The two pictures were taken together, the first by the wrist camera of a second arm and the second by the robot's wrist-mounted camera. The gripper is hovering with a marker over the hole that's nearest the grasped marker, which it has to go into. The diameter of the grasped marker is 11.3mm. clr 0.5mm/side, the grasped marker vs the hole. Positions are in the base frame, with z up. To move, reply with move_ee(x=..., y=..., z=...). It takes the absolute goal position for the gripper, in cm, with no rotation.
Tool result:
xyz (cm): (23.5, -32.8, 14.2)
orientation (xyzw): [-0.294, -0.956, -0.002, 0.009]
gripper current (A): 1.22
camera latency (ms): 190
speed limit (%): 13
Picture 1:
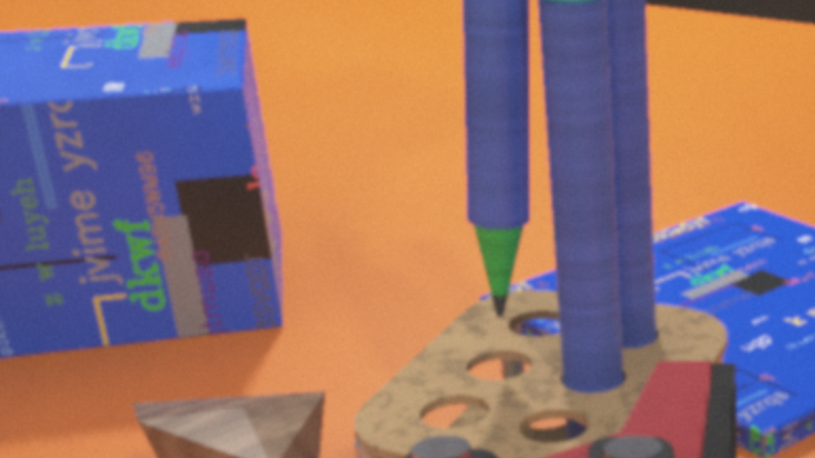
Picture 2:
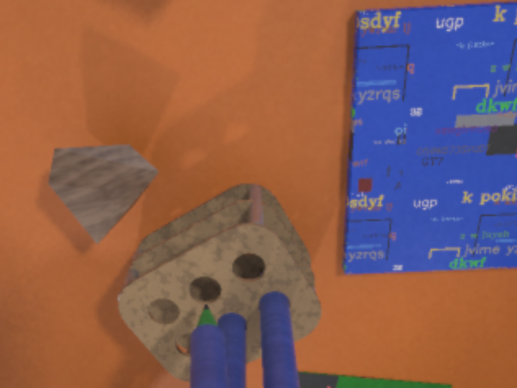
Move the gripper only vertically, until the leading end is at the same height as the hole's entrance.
move_ee(x=23.5, y=-32.8, z=13.2)
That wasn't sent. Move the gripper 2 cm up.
move_ee(x=23.5, y=-32.8, z=16.2)
